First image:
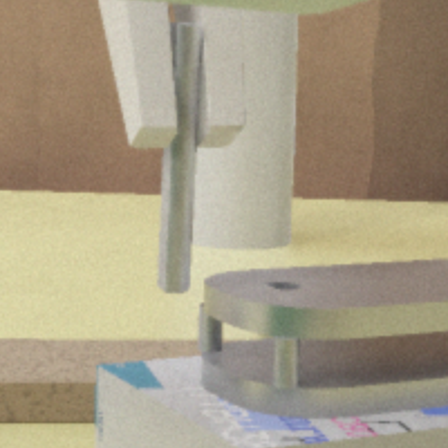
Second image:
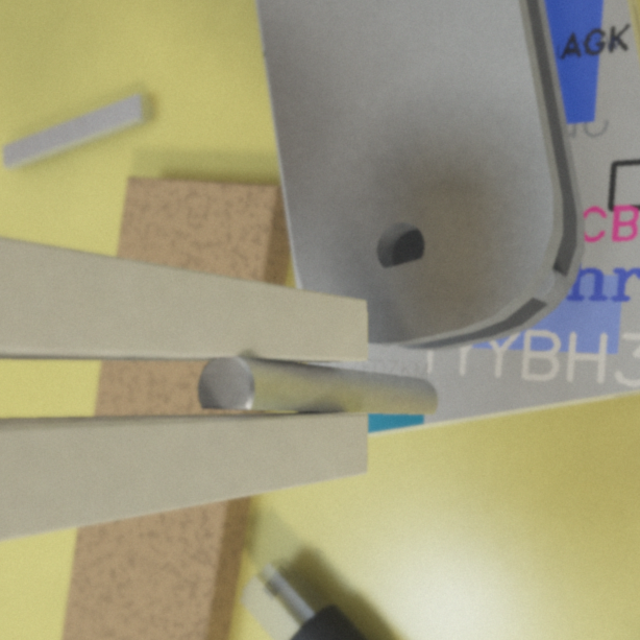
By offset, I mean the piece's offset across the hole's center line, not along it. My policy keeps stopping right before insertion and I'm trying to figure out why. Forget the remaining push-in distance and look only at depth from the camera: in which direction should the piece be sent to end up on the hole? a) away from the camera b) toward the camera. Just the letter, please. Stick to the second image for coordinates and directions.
a

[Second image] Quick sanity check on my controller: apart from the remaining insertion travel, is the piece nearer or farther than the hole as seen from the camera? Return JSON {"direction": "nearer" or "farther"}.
{"direction": "nearer"}

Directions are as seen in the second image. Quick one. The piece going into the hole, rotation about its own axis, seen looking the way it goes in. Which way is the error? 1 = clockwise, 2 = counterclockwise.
1

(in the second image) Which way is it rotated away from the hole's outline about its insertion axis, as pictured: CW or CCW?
CW

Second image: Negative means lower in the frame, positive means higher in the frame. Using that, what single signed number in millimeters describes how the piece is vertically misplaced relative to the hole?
-22.2 mm

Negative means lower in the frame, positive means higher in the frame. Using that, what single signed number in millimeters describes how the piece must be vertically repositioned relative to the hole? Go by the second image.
+22.2 mm

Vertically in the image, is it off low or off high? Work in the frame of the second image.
Low
